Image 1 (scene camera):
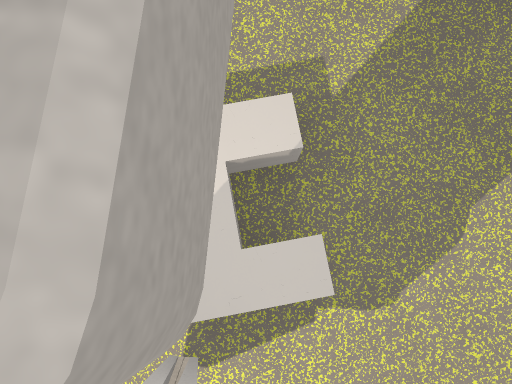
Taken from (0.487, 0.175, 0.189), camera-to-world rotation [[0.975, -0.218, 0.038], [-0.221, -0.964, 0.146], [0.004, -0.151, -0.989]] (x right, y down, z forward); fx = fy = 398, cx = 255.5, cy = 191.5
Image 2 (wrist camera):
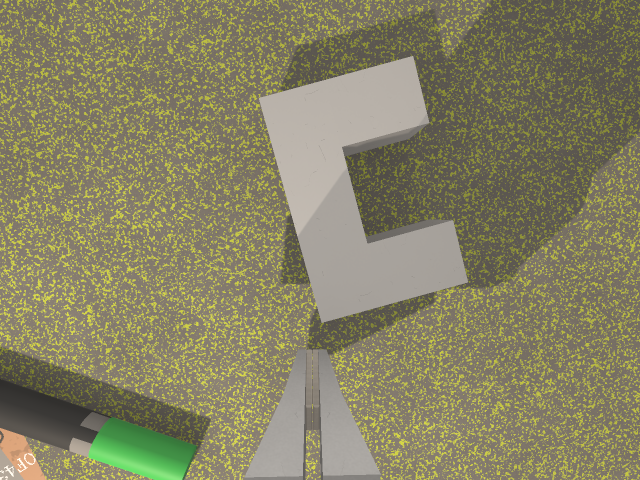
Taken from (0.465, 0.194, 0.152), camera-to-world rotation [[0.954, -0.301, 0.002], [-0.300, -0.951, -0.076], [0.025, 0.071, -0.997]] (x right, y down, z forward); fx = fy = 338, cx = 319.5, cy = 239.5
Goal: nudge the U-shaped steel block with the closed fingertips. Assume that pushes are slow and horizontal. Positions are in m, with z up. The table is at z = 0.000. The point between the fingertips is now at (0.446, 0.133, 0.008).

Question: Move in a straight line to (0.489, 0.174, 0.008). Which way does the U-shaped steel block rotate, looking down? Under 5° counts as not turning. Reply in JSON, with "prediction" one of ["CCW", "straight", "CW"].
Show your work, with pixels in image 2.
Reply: The push goes from (312, 360) to (379, 241).
In image 2, it goes mostly up.
The center of mass is at (351, 197).
The push's line passes right of the center of mass.
Pushing up, right of the center of mass, turns it counterclockwise.
Answer: {"prediction": "CCW"}
